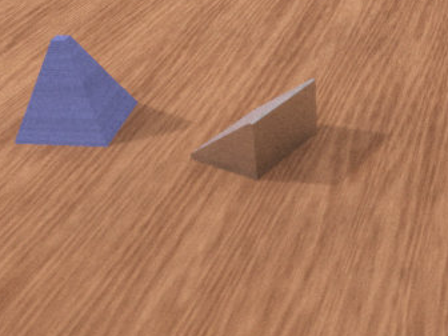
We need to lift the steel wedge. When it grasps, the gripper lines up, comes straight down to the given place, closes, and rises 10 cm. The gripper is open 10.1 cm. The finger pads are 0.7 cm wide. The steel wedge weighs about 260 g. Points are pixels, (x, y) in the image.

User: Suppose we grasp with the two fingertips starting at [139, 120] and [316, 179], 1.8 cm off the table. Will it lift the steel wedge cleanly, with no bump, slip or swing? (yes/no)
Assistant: no
